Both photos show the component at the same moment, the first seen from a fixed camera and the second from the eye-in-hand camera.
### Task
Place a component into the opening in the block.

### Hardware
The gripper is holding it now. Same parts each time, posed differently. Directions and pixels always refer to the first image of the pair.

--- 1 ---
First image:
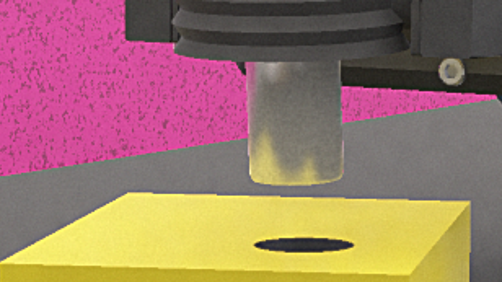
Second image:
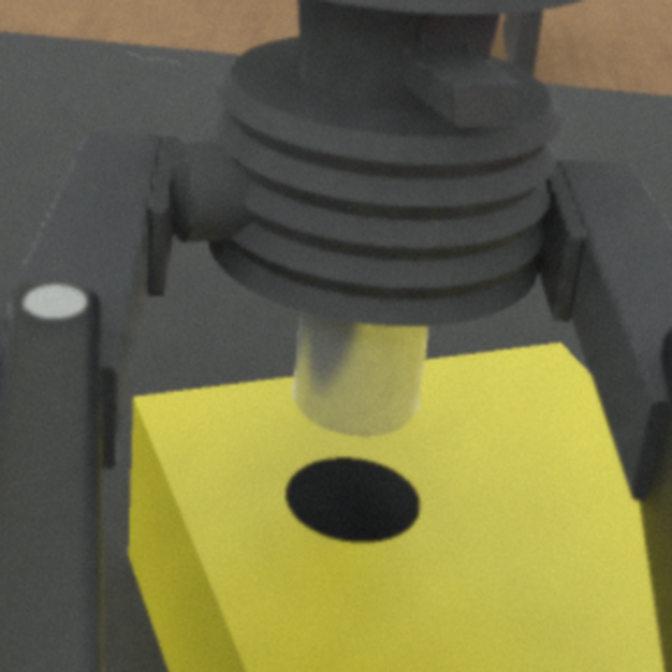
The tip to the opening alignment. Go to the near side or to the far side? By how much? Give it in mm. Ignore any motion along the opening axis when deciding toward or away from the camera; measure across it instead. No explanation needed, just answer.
2.9 mm to the far side
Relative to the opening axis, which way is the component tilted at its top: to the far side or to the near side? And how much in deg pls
2.1° to the near side
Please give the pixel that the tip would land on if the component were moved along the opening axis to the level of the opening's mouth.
[297, 248]
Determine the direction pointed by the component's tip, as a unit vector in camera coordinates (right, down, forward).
[0.01, 0.96, 0.27]
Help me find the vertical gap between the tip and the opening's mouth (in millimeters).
10.0

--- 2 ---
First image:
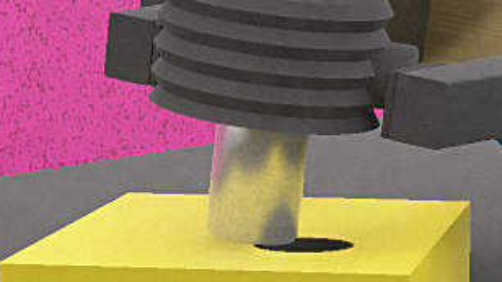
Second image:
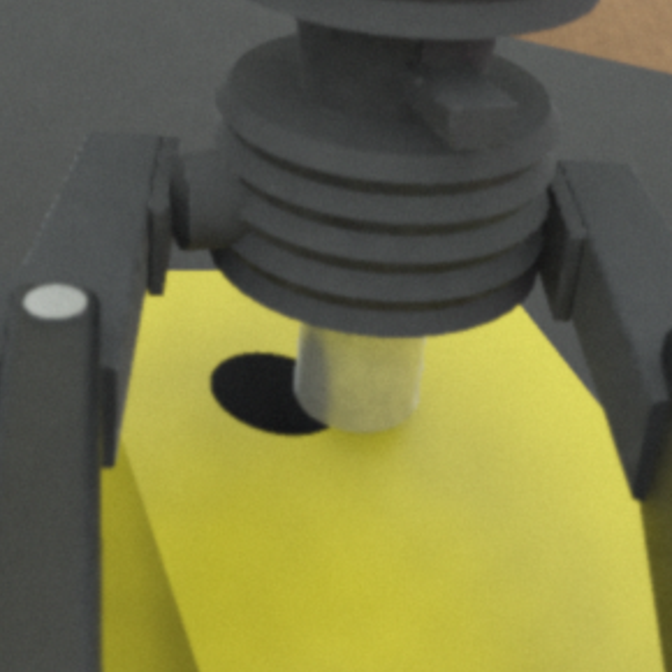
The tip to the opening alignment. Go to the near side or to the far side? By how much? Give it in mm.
3.7 mm to the near side
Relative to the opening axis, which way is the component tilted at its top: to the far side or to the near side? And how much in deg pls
4.4° to the near side
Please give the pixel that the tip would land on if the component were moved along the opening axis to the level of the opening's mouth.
[251, 241]
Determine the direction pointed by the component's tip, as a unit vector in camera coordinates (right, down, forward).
[-0.13, 0.94, 0.30]
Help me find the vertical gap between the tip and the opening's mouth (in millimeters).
1.0
